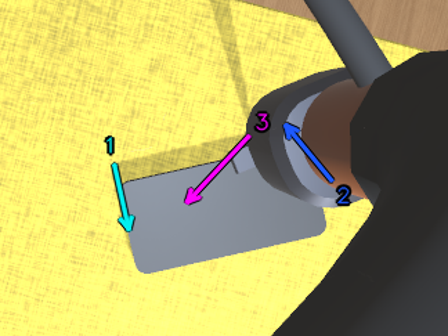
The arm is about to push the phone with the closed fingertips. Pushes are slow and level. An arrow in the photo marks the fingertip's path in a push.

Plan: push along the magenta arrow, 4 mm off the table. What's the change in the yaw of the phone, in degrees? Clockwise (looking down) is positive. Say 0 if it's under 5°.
-17
